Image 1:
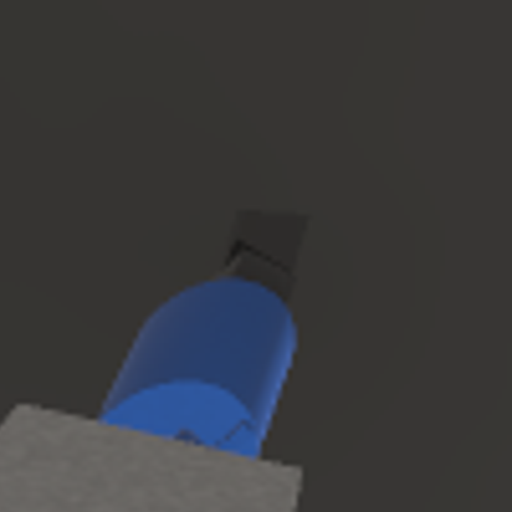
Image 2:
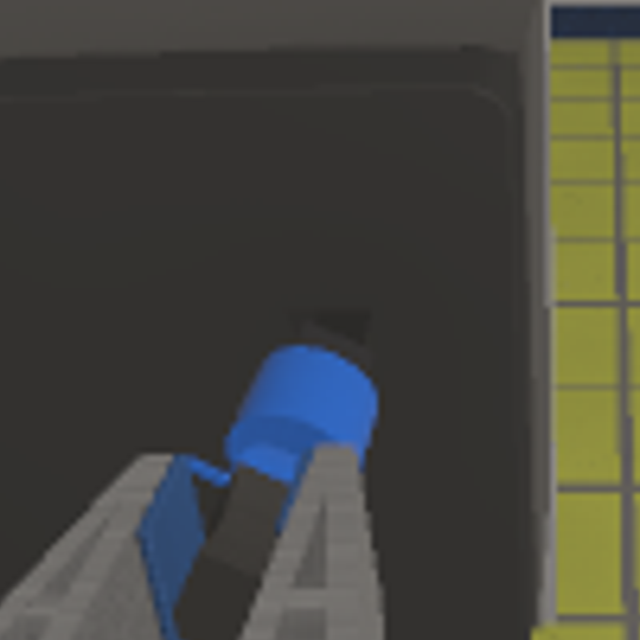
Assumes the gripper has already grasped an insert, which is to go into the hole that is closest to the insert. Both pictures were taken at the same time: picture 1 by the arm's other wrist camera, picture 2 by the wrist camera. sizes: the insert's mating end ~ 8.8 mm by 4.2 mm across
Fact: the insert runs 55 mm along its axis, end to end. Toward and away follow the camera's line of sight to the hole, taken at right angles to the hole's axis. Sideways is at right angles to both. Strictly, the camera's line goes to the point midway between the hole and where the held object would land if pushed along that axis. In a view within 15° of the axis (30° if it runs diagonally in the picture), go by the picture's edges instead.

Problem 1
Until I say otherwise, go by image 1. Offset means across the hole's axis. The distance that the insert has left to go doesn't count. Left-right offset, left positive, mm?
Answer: 0.6 mm
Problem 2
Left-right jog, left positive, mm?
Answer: -0.6 mm
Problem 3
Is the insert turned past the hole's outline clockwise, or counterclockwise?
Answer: clockwise
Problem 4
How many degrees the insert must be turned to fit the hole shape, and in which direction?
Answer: 27.0° counterclockwise
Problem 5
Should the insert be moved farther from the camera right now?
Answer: No
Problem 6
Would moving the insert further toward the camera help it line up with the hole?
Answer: Yes
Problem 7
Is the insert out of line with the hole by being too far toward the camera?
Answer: No
